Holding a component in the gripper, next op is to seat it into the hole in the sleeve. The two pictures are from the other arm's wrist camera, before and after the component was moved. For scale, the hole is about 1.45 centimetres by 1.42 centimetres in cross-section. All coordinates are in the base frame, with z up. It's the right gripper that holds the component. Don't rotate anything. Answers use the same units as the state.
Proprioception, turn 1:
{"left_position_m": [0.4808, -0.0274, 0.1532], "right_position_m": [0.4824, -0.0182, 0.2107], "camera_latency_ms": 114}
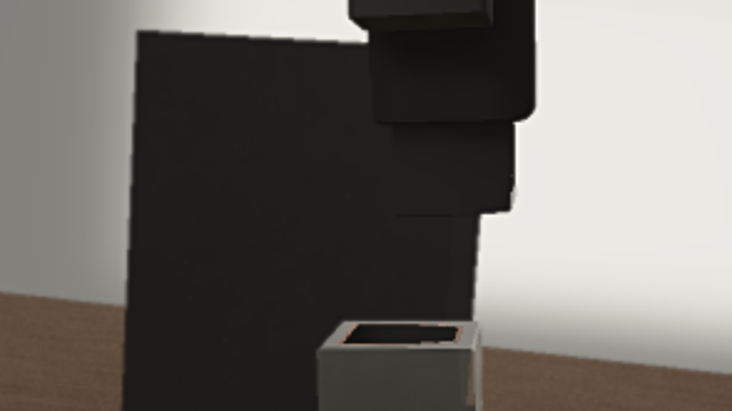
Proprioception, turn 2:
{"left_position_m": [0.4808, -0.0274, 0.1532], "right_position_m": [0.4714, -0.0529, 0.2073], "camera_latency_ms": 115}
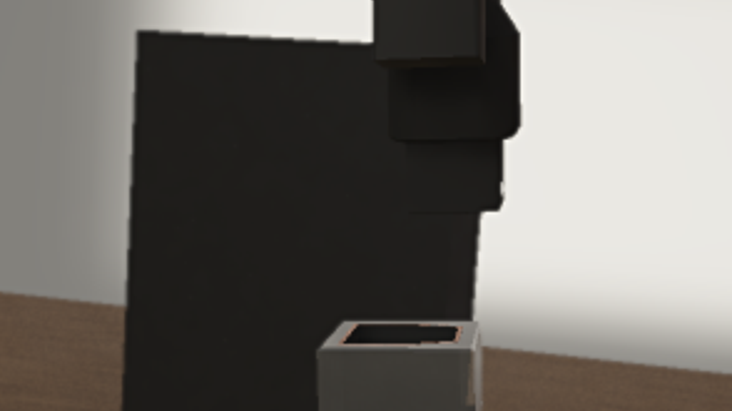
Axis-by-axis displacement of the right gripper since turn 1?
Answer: [-0.0110, -0.0347, -0.0034]
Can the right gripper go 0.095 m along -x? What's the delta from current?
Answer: [-0.0950, 0.0000, 0.0000]
